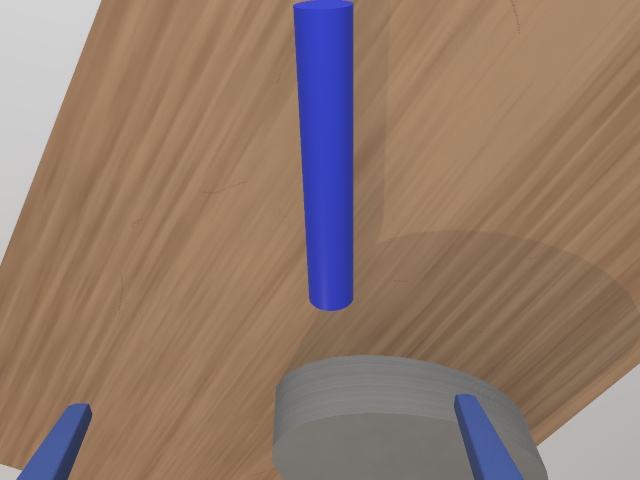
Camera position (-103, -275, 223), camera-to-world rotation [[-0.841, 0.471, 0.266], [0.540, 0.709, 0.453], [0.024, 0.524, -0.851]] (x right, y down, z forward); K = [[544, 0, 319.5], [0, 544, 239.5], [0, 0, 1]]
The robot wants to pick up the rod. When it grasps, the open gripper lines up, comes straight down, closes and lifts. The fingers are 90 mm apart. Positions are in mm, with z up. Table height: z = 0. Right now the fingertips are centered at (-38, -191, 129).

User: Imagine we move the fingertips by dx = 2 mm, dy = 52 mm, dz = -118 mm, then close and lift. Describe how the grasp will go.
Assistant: It's held firmly, and lifts cleanly.
